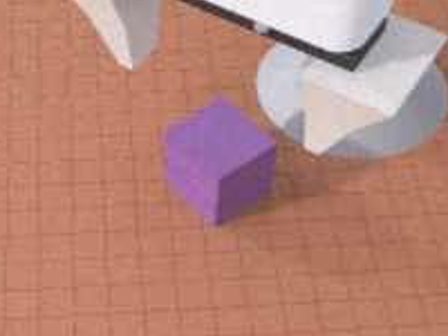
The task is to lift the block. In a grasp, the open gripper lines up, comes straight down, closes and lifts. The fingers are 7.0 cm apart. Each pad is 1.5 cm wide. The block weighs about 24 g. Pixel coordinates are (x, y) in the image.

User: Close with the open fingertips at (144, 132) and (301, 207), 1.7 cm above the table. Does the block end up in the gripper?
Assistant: Yes
